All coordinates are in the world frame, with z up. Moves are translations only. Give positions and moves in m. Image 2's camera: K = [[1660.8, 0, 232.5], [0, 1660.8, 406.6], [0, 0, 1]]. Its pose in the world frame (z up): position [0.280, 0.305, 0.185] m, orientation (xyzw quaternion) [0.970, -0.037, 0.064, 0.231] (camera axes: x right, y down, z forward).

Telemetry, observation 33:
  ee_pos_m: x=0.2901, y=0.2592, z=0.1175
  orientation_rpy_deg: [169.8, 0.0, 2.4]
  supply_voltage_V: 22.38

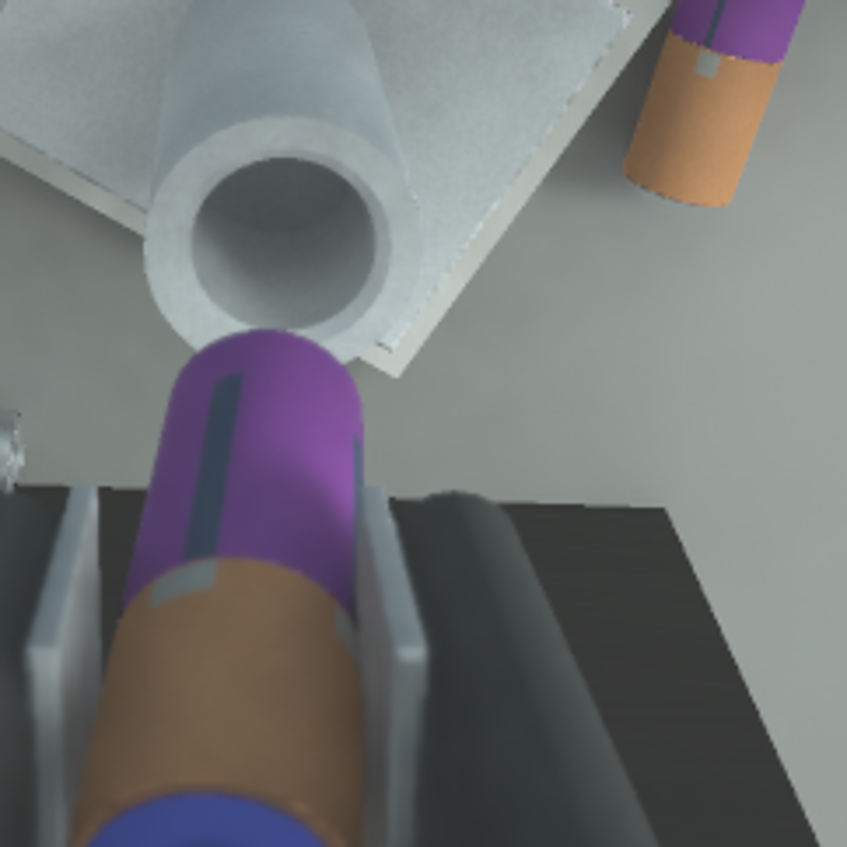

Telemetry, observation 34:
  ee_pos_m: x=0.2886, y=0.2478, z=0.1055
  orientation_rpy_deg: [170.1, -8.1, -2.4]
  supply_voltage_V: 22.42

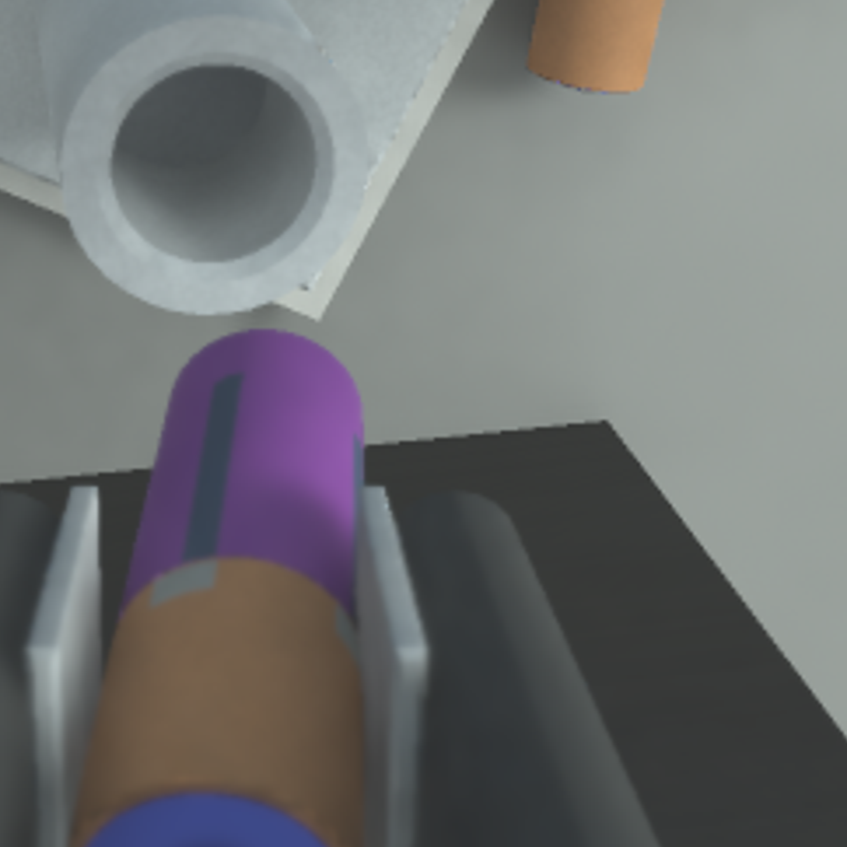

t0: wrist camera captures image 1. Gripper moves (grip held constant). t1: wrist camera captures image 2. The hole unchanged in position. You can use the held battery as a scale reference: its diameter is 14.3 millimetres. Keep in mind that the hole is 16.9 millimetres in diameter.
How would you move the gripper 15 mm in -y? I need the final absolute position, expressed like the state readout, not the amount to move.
x=0.2886, y=0.2328, z=0.1055
